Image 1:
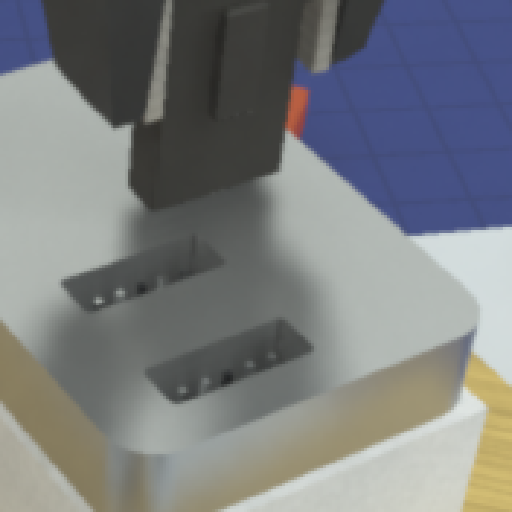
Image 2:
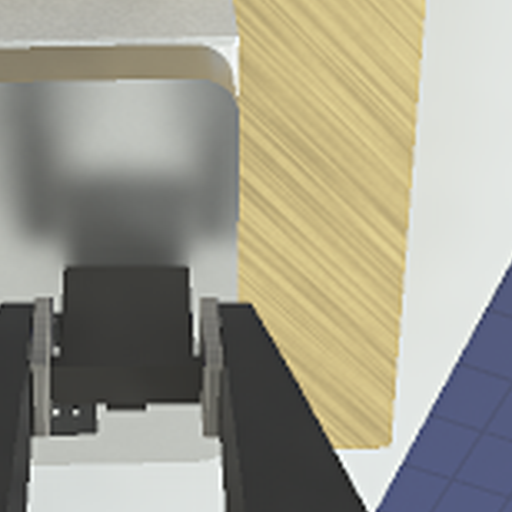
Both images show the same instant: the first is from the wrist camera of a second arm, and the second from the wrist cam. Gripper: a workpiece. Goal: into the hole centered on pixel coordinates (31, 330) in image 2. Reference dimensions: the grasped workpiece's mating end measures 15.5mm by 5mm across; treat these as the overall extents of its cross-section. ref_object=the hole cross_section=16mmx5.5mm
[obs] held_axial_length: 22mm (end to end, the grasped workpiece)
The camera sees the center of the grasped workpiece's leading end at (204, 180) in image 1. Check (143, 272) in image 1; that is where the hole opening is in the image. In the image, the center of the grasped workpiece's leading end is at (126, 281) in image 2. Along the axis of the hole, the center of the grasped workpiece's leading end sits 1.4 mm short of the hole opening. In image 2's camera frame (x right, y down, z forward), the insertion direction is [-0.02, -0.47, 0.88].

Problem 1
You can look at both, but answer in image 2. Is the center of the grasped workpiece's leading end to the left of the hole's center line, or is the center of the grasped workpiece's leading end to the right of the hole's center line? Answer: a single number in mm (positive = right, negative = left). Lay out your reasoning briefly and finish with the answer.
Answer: Leading end at (126, 281), hole at (31, 330)
Gap along the axis ≈ 1.4 mm
Pushed straight in, it lands at (126, 275)
Its miss has a component of 92.5 px right
Scale that way ≈ 7.89 px/mm
Offset = 92.5 / 7.89 = 11.7 mm
Answer: 11.7

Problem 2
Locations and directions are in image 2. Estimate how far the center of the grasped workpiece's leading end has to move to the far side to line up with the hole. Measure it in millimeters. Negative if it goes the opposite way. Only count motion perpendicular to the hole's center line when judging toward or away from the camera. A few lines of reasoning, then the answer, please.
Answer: Image 2: leading end at (126, 281), hole at (31, 330)
Image 1: leading end at (204, 180), hole at (143, 272)
Let g be the gap along the axis, d the offset away from image 2's camera, and s the offset to the right in image 2
s ≈ 11.7 mm
In image 2 it looks -7.1 mm out along the axis: 0.57 g + 0.82 d - 0.04 s = -7.1
In image 1 it looks 9.6 mm out along the axis: 0.79 g - 0.53 d + 0.32 s = 9.6
Solving: g = 1.4 mm, d = -9.0 mm
Answer: 9.0

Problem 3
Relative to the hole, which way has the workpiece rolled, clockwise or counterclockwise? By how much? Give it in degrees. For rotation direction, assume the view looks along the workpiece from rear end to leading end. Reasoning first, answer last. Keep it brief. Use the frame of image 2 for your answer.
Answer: Across its leading end, its midline runs from (64, 281) to (188, 281)
Matched to the hole, that would run from (64, 282) to (188, 280)
So it's rolled about 1° clockwise
Answer: 1° clockwise

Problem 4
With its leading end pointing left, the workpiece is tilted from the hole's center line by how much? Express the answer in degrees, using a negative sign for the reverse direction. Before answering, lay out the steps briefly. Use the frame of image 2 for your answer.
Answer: Leading end at (126, 281)
20 mm back along its center line: (126, 377)
If it were straight, that would be at (126, 377)
The difference has a component of 0.1 px left
At about 8.86 px/mm, that's 0.1 / 8.86 = 0.0 mm
Its rear end leans asin(0.0 / 20) = 0° that way
Answer: 0
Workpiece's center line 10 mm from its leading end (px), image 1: (213, 94)
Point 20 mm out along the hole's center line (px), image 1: (158, 93)
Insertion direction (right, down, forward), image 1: [-0.08, 0.68, 0.73]
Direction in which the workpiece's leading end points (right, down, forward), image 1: [-0.08, 0.68, 0.73]
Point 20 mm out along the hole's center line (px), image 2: (21, 428)
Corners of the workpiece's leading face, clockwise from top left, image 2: (64, 264), (189, 264), (188, 298), (64, 298)
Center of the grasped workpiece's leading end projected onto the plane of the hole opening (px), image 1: (203, 191)
